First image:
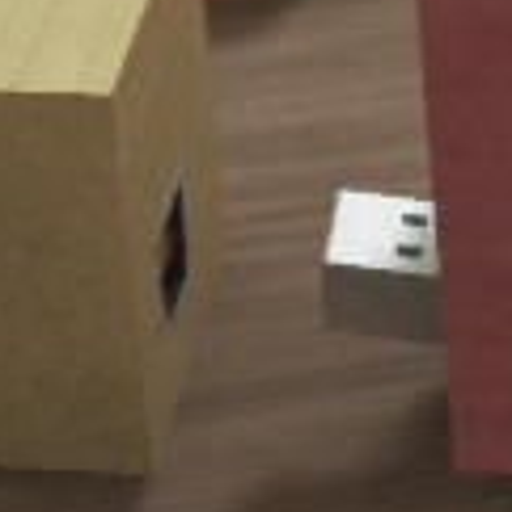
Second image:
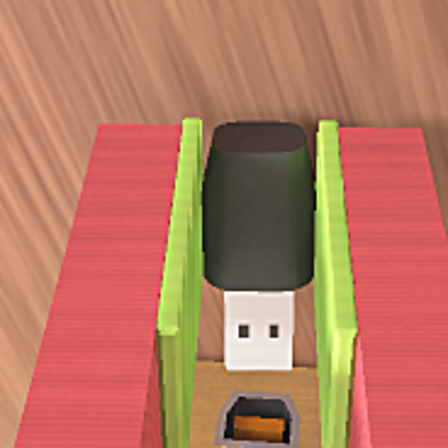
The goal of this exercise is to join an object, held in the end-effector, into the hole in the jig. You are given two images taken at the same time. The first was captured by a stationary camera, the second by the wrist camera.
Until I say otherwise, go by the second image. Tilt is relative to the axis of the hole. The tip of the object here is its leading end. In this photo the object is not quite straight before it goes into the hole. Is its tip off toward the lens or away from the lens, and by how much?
Toward the lens, 8°
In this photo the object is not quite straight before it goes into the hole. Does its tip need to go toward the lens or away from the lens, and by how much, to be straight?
Away from the lens, 8°
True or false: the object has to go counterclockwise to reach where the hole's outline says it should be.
False.
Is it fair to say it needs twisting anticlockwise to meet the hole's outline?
No
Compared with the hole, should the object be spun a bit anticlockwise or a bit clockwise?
clockwise
